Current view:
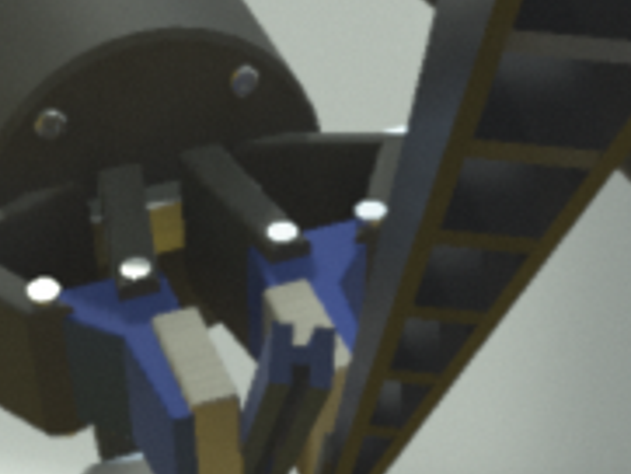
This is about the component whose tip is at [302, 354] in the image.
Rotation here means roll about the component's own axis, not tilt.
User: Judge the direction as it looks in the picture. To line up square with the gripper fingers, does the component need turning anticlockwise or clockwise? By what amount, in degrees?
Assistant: 22° anticlockwise
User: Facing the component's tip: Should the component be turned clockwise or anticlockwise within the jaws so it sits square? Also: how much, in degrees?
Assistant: 22° anticlockwise
